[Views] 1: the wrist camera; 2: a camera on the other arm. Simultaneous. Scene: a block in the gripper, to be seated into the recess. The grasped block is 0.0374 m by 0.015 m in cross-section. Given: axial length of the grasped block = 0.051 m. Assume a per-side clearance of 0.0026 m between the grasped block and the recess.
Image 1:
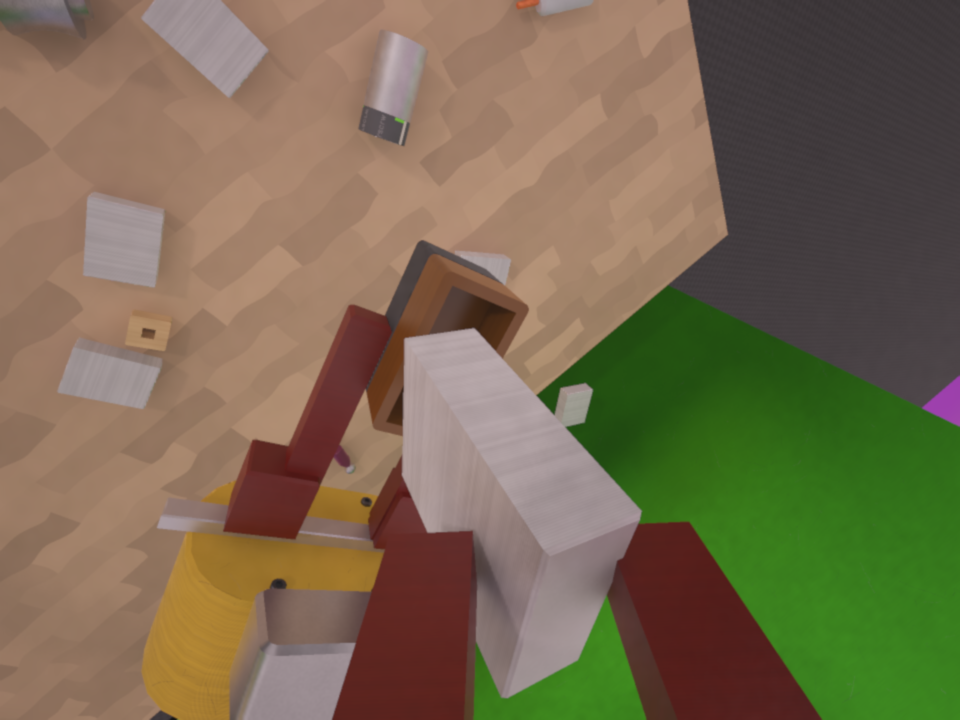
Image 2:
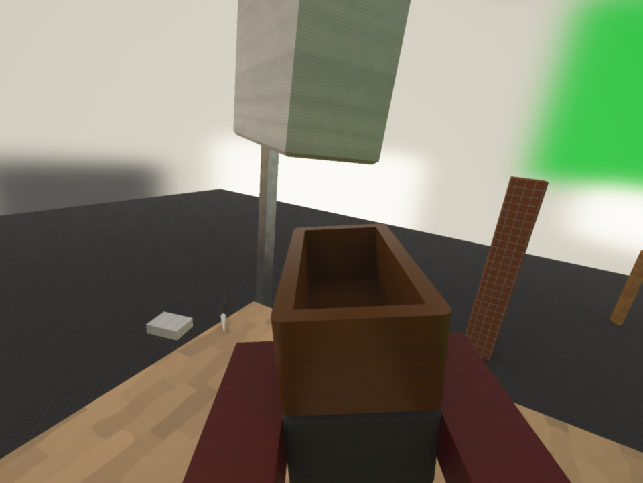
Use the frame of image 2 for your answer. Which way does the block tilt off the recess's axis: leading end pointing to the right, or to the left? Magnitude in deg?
10 deg left

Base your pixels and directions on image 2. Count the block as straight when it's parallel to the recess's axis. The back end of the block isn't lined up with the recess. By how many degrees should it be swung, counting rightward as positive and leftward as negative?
-10°

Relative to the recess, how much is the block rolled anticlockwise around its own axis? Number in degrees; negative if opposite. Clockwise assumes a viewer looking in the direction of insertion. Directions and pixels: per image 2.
25

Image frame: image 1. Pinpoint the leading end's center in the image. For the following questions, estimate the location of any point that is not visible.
[434, 404]

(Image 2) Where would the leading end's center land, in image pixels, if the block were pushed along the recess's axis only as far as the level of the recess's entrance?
[299, 259]

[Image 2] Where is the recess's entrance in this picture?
[347, 255]

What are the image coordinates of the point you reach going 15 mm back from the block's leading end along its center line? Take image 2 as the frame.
[299, 57]

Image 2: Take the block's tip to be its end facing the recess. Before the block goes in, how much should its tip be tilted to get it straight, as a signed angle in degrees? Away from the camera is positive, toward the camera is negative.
-2°

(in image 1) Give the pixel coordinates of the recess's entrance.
[450, 368]

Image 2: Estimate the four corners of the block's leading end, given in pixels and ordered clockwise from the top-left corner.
[236, 134], [292, 141], [372, 164], [287, 156]

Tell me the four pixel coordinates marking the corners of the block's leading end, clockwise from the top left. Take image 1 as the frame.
[406, 339], [469, 330], [456, 456], [404, 470]

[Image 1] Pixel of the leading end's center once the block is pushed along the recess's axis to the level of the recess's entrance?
[415, 358]

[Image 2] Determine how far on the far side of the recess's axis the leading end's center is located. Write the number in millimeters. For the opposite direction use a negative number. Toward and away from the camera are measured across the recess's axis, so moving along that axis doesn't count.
-1

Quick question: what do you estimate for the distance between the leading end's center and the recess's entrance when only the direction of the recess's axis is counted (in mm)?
23

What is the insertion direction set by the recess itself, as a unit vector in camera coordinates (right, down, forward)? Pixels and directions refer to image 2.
[0.05, 0.95, 0.32]

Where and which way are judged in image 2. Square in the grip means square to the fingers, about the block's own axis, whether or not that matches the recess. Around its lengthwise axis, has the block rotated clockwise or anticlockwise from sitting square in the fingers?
Clockwise

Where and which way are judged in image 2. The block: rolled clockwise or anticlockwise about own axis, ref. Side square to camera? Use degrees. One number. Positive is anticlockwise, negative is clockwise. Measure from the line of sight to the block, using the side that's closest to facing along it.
20

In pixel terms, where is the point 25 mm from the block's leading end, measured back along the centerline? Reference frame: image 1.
[484, 485]

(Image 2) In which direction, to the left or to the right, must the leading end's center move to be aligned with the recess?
Right

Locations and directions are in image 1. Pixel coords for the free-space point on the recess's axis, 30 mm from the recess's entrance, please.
[484, 430]

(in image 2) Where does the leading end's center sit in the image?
[290, 146]
